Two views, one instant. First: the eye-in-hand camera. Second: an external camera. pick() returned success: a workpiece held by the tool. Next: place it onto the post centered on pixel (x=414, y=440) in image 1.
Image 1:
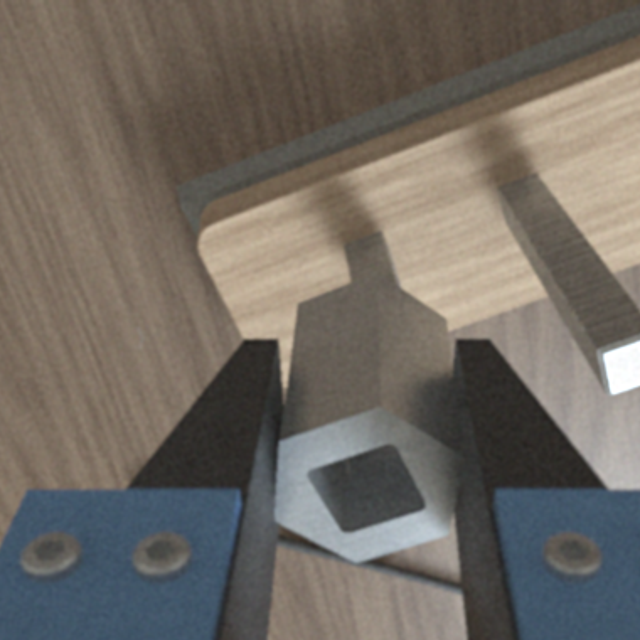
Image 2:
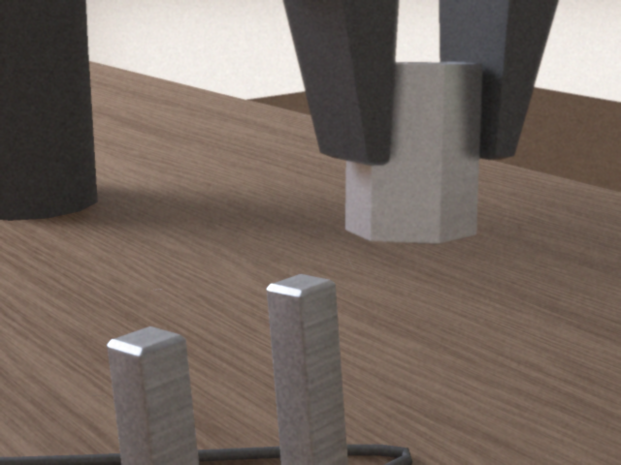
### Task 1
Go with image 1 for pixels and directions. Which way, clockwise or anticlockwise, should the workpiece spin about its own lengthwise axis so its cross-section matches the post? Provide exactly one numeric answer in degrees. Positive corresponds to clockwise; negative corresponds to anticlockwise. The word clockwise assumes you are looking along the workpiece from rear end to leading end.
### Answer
4
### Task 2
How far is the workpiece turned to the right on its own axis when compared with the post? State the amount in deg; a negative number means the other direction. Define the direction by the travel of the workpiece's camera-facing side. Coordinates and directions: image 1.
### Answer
-4
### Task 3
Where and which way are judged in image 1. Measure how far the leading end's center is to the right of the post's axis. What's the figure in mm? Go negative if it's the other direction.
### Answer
-3.6
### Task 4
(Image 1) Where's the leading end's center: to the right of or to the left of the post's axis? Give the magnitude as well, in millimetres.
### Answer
3.6 mm left
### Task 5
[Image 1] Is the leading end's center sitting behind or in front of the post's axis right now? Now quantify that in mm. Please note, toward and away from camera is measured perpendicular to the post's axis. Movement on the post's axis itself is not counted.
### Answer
26.8 mm in front
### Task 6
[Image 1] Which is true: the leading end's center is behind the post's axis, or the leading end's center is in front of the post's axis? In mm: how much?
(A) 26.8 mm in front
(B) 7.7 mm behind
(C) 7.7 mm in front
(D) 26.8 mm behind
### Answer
A
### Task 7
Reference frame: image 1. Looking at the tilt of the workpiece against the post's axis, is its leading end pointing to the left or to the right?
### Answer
Right
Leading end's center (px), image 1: [367, 346]
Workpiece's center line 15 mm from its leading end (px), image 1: [367, 415]
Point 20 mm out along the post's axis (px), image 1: [434, 525]
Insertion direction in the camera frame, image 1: [-0.10, -0.59, 0.80]
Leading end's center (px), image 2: [410, 233]
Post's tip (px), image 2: [300, 282]
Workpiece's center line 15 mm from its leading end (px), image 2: [412, 143]
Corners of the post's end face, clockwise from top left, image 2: [270, 284], [300, 273], [331, 279], [300, 290]
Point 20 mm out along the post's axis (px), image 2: [292, 176]
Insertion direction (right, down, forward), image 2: [0.07, 0.97, 0.24]
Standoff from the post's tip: 12.5 mm
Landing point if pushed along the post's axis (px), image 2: [413, 305]
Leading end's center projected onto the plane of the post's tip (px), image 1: [358, 300]
